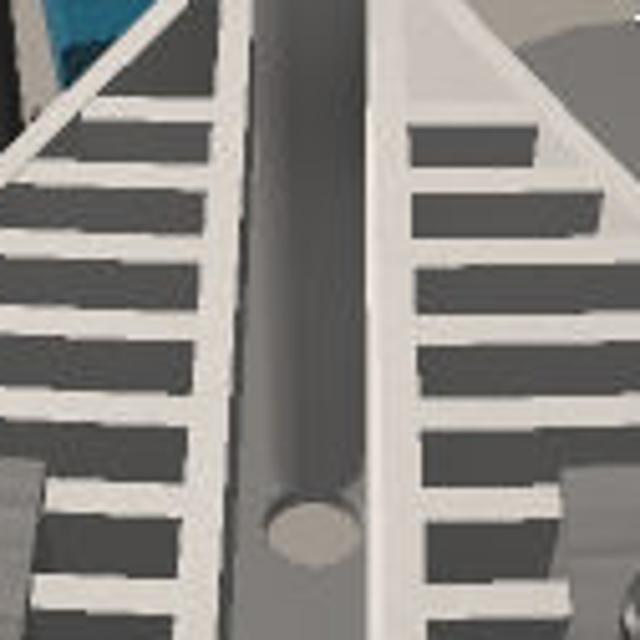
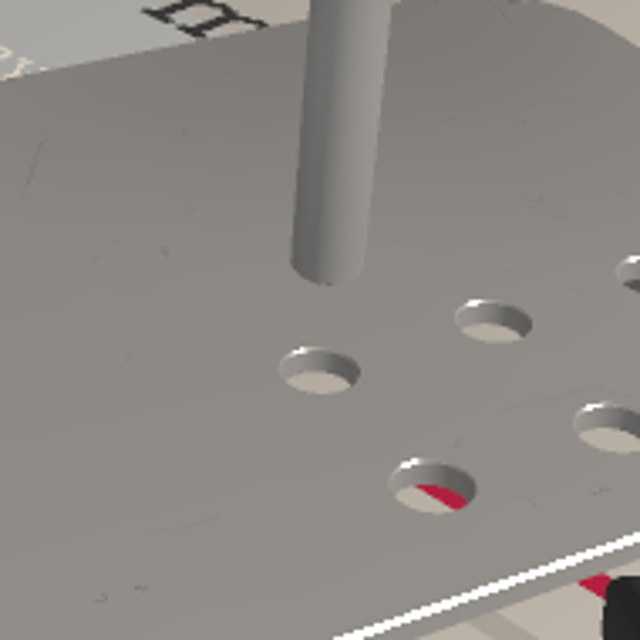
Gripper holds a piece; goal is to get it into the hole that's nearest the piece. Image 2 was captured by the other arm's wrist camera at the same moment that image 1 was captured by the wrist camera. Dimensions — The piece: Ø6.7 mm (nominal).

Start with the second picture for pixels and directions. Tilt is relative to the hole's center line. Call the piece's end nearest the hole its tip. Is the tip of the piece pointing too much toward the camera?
No
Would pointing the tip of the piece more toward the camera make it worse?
No
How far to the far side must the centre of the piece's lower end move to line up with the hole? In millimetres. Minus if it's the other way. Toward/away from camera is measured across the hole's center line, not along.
-1.4
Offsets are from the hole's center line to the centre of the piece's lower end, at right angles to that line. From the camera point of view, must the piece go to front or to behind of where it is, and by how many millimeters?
To front, 1.4 mm
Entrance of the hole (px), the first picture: (314,524)
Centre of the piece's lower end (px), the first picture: (316,464)
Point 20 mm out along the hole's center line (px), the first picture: (318,371)
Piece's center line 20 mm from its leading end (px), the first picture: (313,261)
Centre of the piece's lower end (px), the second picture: (326,264)
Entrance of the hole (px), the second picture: (319,370)
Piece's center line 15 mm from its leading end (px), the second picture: (339,127)
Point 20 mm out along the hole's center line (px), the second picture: (331,181)
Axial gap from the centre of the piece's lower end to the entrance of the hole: 10.6 mm
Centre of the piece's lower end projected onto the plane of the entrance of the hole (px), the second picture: (320,361)
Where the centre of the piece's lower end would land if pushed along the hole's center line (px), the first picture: (314,540)
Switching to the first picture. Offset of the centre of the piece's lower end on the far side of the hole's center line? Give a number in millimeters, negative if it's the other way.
-1.4
